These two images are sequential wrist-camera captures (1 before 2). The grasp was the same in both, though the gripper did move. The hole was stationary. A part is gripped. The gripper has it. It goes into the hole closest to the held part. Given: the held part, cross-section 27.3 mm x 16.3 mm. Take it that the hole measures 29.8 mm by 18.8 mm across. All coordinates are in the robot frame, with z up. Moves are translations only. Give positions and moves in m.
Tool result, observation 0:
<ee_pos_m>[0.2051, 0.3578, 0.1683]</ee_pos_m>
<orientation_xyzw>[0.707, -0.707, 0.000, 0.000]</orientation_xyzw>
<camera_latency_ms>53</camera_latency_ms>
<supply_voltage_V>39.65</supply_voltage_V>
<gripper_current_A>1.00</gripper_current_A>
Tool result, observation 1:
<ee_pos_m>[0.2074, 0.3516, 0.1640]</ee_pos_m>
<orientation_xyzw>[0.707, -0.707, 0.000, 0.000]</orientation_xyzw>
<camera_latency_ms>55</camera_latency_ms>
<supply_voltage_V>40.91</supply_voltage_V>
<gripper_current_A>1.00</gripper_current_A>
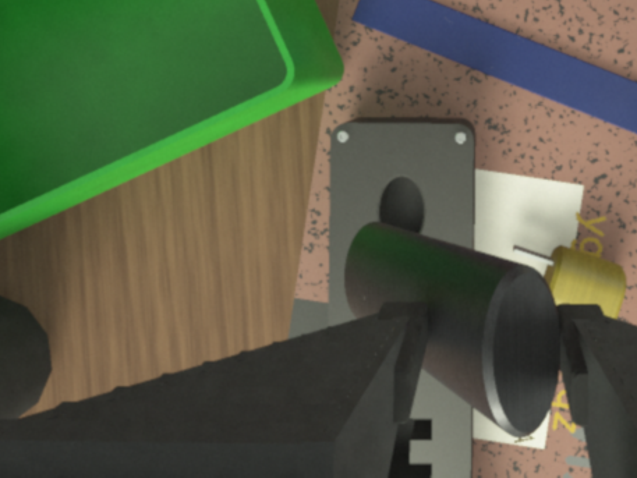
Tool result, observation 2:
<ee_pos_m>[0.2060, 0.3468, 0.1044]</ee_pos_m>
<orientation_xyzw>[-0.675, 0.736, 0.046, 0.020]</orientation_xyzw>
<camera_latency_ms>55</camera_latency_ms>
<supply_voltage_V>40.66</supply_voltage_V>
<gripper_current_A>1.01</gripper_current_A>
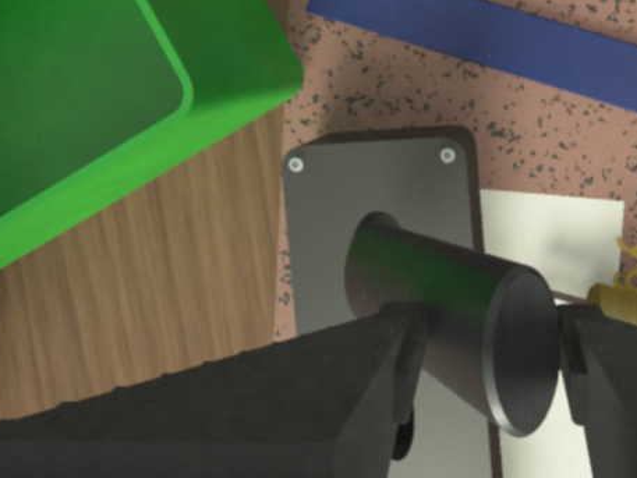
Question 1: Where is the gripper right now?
[0.2060, 0.3468, 0.1044]

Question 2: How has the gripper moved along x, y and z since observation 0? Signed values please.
[0.0009, -0.0110, -0.0639]
